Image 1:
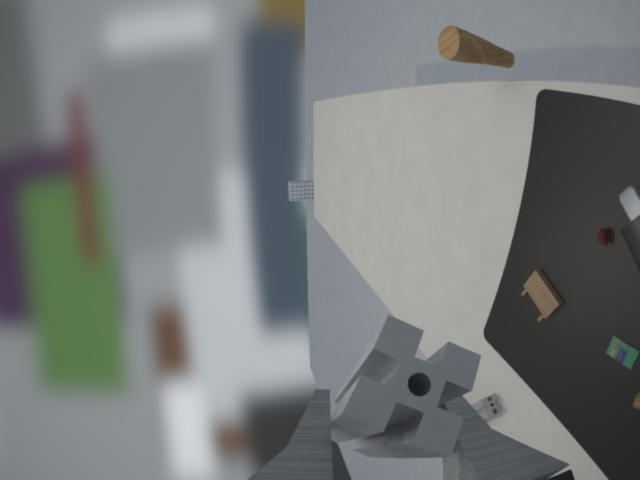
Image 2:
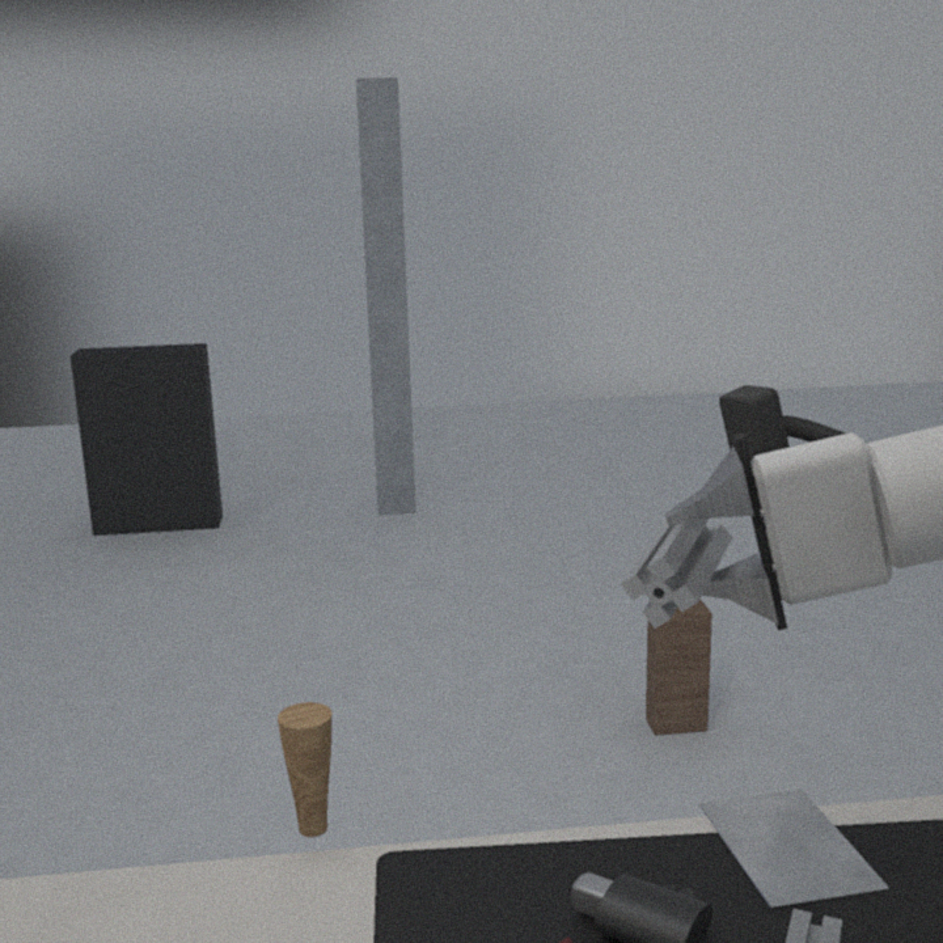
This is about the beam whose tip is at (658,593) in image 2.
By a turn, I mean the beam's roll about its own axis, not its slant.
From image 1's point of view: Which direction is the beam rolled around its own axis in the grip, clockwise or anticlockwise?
Clockwise
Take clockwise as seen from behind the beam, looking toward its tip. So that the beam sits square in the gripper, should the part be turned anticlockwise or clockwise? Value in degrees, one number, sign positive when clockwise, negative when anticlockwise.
-27
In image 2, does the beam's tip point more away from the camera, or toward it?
Toward
